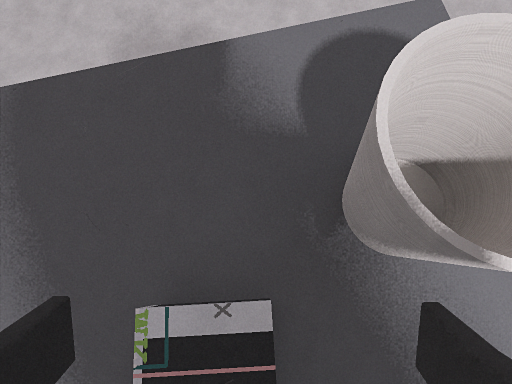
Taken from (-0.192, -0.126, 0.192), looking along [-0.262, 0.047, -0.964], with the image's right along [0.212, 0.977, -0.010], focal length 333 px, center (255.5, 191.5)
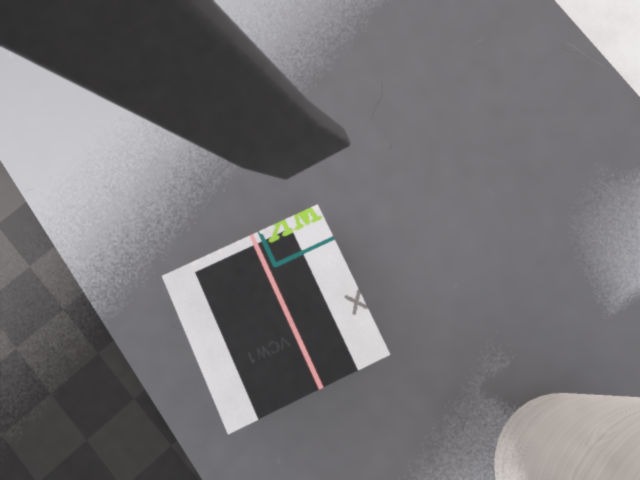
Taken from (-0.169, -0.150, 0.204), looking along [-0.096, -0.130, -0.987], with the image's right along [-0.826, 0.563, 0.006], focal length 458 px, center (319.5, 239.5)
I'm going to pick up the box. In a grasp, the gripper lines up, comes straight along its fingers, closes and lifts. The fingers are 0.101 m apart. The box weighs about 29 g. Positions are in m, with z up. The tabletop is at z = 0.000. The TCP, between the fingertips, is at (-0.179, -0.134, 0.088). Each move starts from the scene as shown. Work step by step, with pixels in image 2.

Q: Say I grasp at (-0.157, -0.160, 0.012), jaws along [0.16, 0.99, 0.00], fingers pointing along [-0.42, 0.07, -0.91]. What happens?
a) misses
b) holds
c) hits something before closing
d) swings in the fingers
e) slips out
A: Open fingertips: (232, 204) and (333, 428)
Their height above the table: 0.012 m
Way in: clear.
The fingers overlap it by 0.022 m from their tips.
Width at the pads: 0.063 m
Once gripped, the pads press on it head-on.
Weight: about 29 g
Center of mass: (277, 314)
The pads can hold that.
Answer: b

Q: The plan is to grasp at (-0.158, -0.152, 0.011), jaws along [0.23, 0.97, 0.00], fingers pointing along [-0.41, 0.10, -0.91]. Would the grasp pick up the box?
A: Open fingertips: (251, 213) and (337, 445)
Their height above the table: 0.011 m
Way in: clear.
The fingers overlap it by 0.024 m from their tips.
Width at the pads: 0.064 m
Once gripped, the pads press on it head-on.
Weight: about 29 g
Center of mass: (277, 314)
The pads can hold that.
Answer: Yes

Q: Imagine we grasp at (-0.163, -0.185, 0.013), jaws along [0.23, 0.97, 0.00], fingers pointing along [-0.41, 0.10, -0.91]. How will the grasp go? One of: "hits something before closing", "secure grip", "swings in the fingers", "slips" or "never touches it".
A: Open fingertips: (220, 145) and (302, 368)
Their height above the table: 0.013 m
Way in: a finger hits the box at (255, 393).
Answer: hits something before closing

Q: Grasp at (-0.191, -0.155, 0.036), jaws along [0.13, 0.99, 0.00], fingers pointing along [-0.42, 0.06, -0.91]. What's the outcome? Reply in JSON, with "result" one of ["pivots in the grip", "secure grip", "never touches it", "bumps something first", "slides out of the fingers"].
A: Open fingertips: (299, 153) and (426, 398)
Their height above the table: 0.036 m
Way in: clear.
Between the pads: nothing. They close 0.004 m short of it.
Answer: {"result": "never touches it"}
